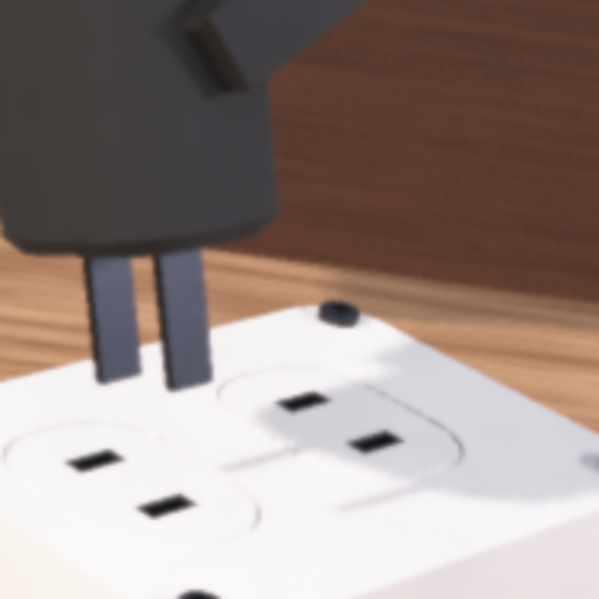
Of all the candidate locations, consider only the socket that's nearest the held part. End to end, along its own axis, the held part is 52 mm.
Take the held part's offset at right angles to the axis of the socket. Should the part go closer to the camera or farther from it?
Farther

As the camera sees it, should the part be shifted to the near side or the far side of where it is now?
the far side

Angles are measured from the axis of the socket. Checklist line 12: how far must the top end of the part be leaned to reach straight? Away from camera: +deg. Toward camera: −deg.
-14°

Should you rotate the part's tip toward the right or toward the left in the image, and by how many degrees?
Toward the left, 17°

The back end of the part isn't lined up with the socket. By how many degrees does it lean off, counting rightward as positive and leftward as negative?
-17°

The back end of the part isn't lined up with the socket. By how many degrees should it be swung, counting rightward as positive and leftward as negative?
+17°
